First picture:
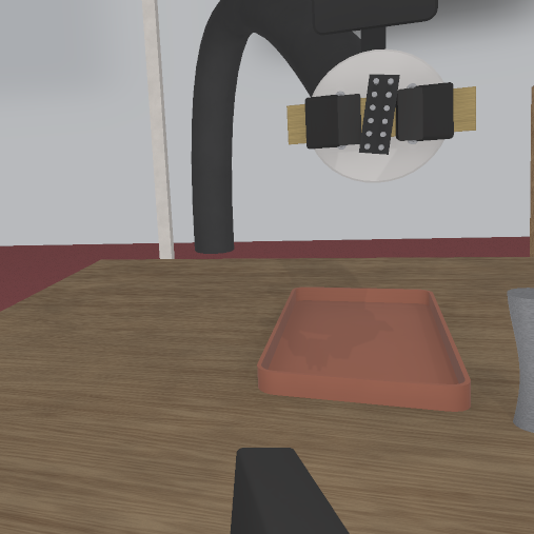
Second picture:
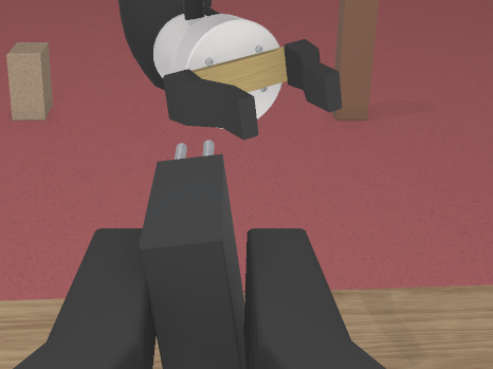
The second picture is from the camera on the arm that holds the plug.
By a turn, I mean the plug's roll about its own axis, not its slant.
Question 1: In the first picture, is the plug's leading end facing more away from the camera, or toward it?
toward
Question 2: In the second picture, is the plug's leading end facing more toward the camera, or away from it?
away
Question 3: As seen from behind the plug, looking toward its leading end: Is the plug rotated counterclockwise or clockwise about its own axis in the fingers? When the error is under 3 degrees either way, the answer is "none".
counterclockwise
